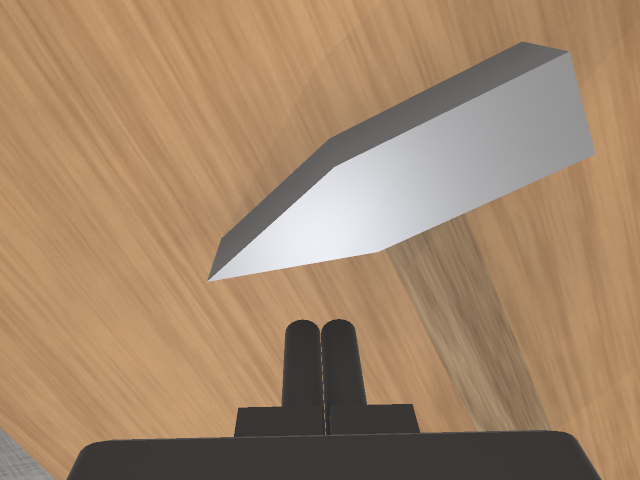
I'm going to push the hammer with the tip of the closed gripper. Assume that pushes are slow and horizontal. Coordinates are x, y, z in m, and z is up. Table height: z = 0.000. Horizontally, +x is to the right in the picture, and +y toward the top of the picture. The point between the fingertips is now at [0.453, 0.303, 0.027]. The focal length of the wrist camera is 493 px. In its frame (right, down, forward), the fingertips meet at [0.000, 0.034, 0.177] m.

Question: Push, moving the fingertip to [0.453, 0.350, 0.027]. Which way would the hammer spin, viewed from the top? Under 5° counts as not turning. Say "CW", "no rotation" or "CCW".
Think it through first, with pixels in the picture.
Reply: The push goes from [320, 334] to [321, 215].
In the picture, it goes mostly up.
The center of mass is at [415, 183]. Projected to the push's height, it's at [422, 196].
The push's line passes left of the center of mass.
Pushing up, left of the center of mass, turns it clockwise.
Answer: CW

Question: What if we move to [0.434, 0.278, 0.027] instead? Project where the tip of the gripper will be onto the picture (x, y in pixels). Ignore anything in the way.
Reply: [270, 387]

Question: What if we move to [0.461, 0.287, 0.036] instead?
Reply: [344, 386]
